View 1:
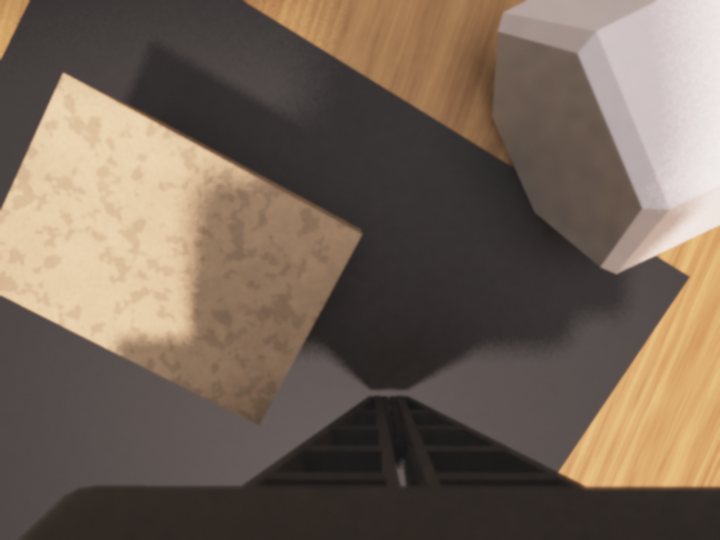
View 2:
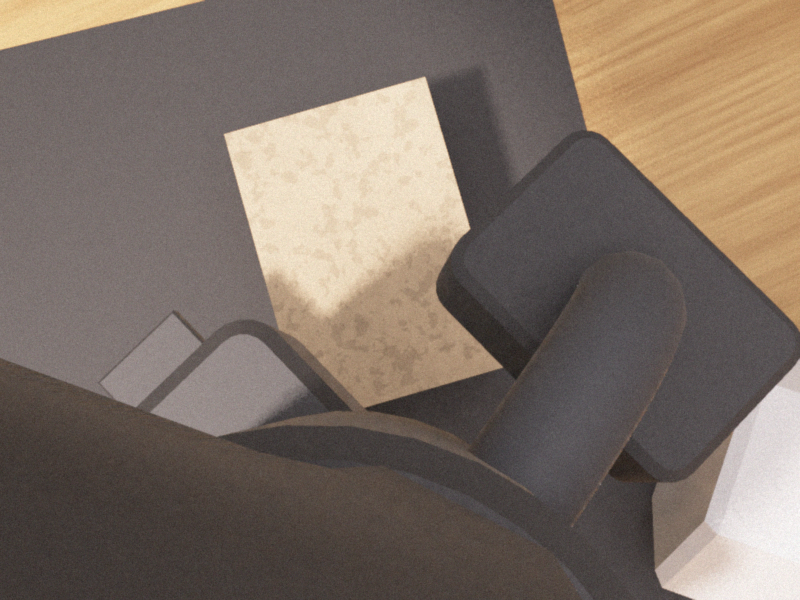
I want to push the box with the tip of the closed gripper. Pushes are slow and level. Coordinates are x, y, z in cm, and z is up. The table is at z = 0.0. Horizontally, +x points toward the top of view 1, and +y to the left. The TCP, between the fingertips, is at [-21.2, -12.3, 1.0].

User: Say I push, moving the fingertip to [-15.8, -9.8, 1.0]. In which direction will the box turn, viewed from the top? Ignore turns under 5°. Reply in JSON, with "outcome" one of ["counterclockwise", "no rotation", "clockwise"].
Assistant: {"outcome": "counterclockwise"}

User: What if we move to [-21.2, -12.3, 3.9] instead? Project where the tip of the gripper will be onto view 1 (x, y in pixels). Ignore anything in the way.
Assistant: [395, 450]

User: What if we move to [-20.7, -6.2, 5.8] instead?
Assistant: [116, 474]

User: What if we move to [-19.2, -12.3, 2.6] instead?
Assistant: [392, 359]

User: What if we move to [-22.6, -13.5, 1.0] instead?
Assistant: [426, 448]

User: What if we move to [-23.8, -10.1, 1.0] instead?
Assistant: [321, 483]
